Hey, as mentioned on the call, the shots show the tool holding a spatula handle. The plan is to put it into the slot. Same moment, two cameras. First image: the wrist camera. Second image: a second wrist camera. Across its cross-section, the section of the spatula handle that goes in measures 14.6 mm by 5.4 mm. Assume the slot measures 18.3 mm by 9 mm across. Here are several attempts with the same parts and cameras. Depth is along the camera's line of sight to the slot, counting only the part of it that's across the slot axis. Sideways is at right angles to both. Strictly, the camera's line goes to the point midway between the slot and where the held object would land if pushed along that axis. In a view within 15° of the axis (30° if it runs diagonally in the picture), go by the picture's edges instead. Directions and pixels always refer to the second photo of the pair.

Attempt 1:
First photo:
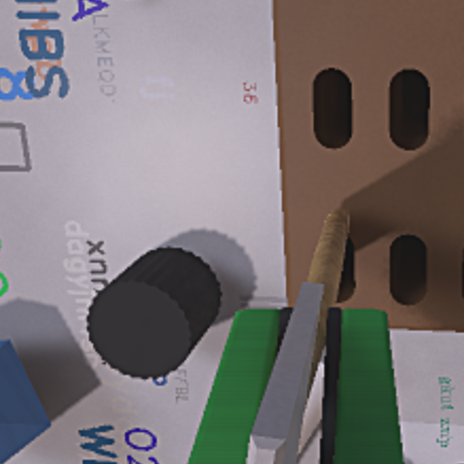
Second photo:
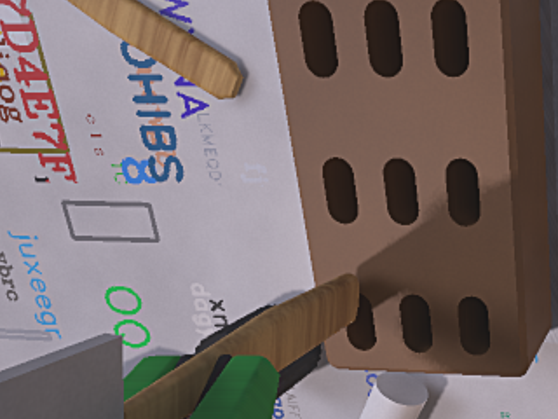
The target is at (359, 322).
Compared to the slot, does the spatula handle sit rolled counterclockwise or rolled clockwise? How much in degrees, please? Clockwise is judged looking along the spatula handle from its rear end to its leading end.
Clockwise, 9.4 degrees

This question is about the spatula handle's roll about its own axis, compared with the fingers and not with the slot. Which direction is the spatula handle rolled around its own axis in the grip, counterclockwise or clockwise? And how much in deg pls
Clockwise, 9.4 degrees

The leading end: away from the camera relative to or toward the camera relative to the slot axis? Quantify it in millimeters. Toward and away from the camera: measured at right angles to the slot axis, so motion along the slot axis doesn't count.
Toward, 5.3 mm
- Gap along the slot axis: 2.0 mm

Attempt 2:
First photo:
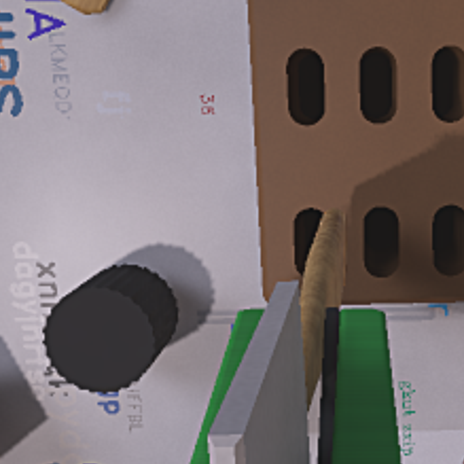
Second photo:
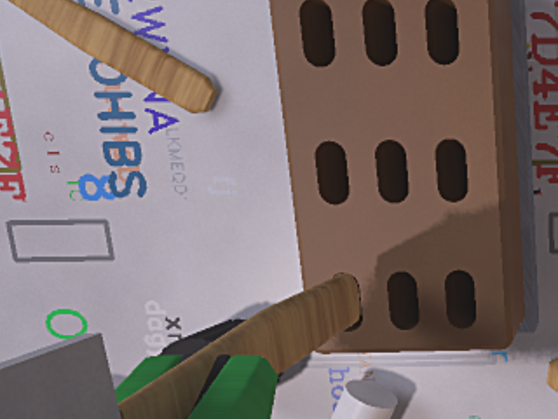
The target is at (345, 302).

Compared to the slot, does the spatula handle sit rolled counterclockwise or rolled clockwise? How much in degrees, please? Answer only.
Counterclockwise, 1.0 degrees

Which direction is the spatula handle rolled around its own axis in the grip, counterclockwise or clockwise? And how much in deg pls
Counterclockwise, 2.2 degrees

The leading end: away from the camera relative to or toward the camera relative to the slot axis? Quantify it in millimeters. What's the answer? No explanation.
Toward, 7.6 mm
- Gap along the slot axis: 10.5 mm

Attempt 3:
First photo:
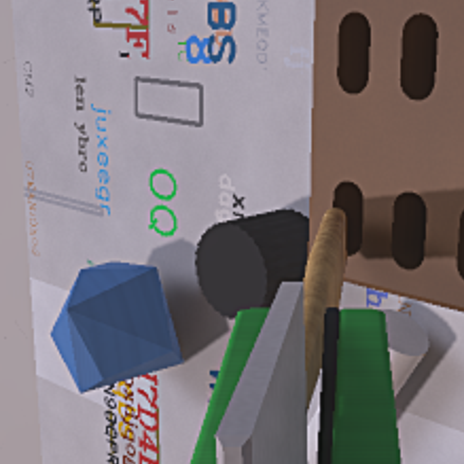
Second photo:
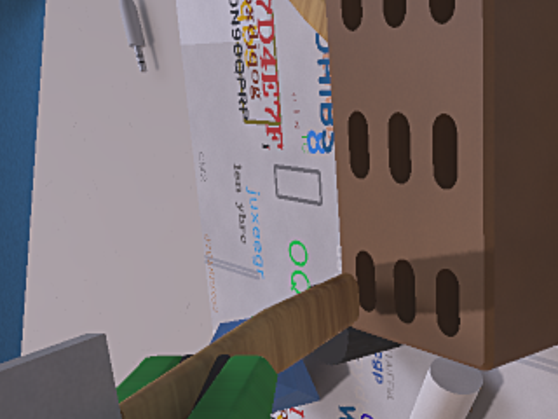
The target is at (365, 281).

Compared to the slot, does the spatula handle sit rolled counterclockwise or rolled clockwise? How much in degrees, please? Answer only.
Counterclockwise, 3.0 degrees

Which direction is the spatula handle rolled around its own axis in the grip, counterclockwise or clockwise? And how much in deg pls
0.0 degrees

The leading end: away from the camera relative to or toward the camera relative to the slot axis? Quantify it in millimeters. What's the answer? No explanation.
Away, 1.0 mm
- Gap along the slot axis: 4.2 mm

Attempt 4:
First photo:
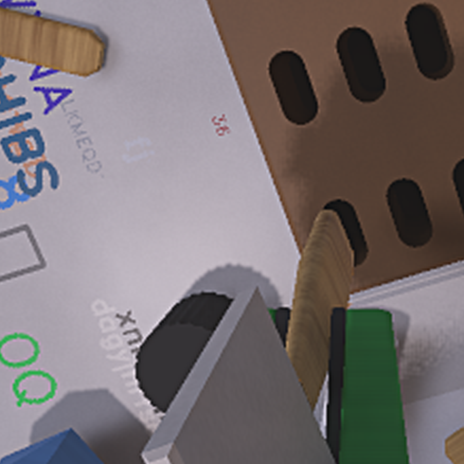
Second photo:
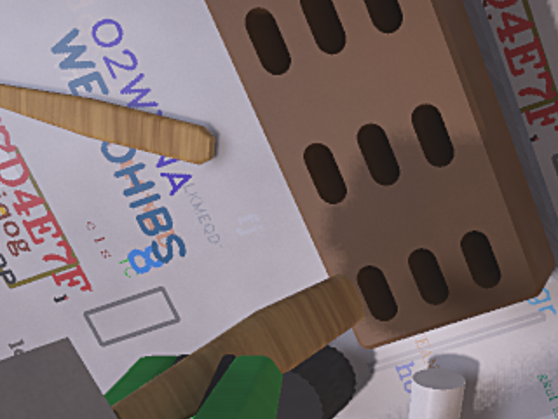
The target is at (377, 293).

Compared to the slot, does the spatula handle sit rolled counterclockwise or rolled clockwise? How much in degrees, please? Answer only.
Counterclockwise, 2.9 degrees

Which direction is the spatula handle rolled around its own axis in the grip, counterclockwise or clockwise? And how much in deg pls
Counterclockwise, 21.2 degrees
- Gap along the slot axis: 14.8 mm

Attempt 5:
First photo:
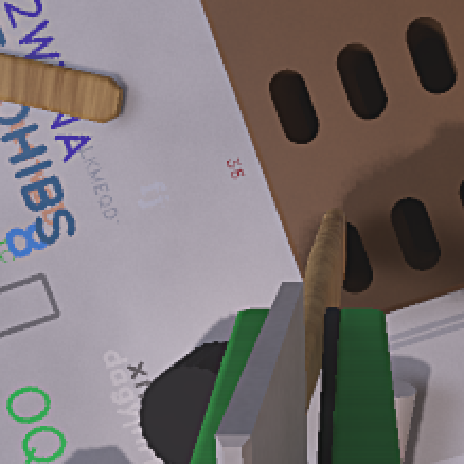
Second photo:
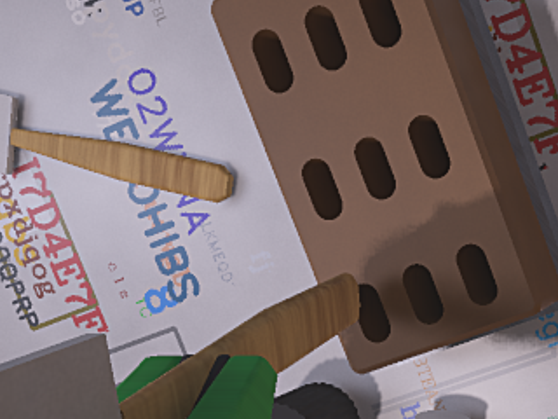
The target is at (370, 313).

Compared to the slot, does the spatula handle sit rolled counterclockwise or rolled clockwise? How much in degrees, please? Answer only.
Clockwise, 20.0 degrees

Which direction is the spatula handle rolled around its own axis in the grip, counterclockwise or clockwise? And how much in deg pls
0.0 degrees

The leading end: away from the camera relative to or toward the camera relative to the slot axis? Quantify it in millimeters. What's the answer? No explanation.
Away, 0.6 mm
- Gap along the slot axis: 5.6 mm
